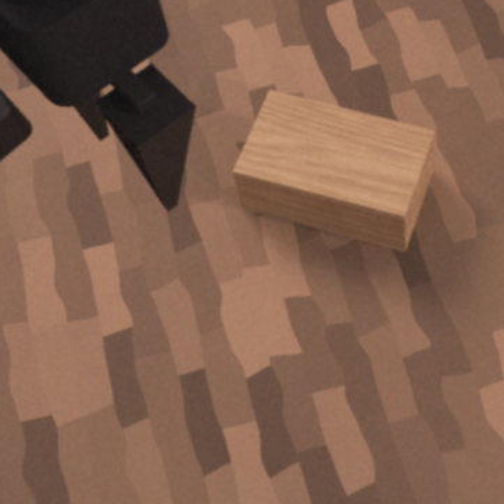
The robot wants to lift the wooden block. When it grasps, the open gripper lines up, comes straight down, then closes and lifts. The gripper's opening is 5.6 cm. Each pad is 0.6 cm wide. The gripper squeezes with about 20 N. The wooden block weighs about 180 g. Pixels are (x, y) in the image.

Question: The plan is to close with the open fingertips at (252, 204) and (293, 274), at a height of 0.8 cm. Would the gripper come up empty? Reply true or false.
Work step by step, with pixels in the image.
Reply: Way in: a finger hits the wooden block at (243, 174).
Answer: true
